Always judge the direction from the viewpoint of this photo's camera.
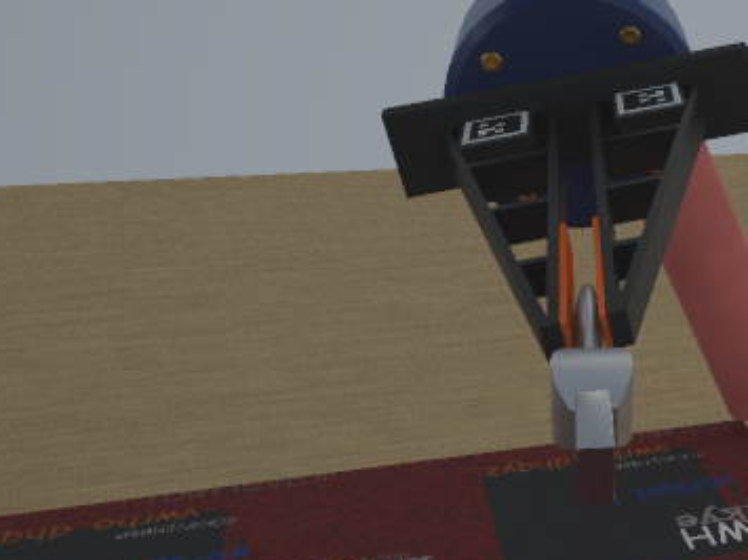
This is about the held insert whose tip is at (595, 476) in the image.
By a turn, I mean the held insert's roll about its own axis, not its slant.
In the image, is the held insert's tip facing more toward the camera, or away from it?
Toward
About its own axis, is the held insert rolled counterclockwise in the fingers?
No
